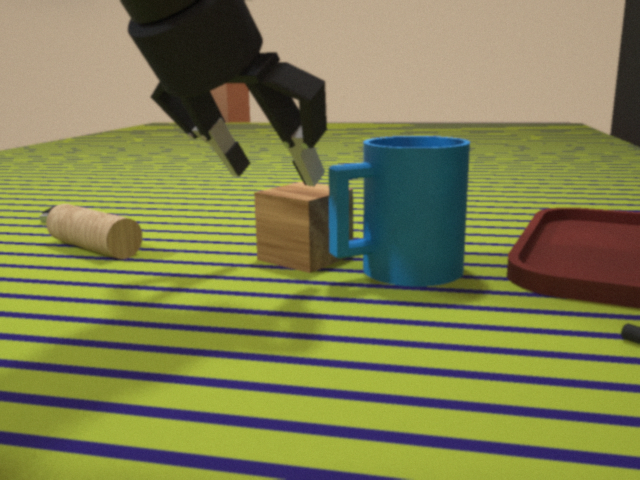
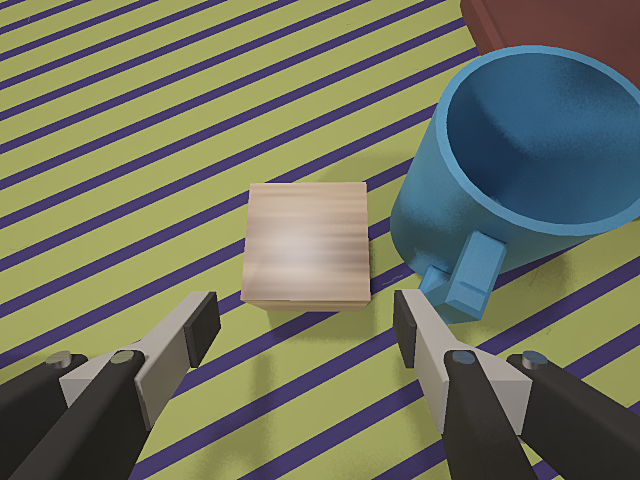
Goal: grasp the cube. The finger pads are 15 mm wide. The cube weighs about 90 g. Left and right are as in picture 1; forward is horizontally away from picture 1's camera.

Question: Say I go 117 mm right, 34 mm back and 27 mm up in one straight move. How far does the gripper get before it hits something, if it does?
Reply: About 7 mm
